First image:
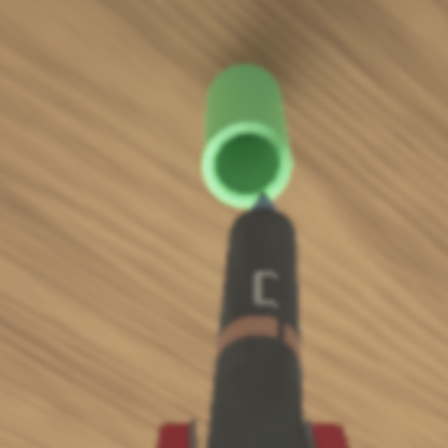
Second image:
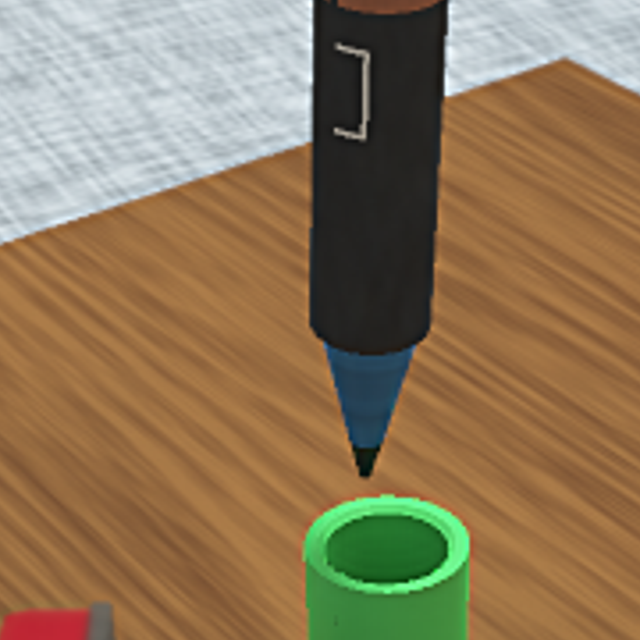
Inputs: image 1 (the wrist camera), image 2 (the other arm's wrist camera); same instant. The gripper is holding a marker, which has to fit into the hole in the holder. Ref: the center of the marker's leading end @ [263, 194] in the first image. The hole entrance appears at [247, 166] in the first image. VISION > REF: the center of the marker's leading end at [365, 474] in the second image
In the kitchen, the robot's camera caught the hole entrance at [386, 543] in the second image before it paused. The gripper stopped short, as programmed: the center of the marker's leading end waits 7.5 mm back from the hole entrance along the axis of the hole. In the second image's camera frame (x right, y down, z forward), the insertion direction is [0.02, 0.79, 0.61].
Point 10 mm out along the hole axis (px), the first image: [248, 184]
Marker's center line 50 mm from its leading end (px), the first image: [260, 305]
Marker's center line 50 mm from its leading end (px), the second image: [377, 114]
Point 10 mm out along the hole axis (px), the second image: [386, 477]
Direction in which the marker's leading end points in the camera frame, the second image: [-0.03, 0.76, 0.65]
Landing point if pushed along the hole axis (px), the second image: [365, 523]
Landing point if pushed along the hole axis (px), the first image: [262, 180]

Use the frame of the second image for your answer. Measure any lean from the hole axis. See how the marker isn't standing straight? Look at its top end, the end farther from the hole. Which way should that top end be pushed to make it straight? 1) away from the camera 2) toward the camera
1

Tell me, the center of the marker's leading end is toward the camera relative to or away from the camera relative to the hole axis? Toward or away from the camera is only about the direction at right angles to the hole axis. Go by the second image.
Away

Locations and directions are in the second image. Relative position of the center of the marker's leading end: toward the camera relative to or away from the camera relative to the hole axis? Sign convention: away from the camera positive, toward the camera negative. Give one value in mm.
+4

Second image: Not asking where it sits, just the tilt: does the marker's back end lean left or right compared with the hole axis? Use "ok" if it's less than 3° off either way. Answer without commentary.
ok

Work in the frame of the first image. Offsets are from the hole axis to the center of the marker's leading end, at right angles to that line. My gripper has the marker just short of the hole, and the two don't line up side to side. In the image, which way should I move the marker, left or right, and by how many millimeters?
Left, 3 mm

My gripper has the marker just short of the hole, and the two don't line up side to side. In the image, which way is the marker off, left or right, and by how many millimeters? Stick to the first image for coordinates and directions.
Right, 3 mm

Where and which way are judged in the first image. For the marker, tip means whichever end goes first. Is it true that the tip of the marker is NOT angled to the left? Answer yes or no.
yes

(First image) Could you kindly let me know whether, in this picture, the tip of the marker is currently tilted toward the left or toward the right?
The tip is tilted toward the right.
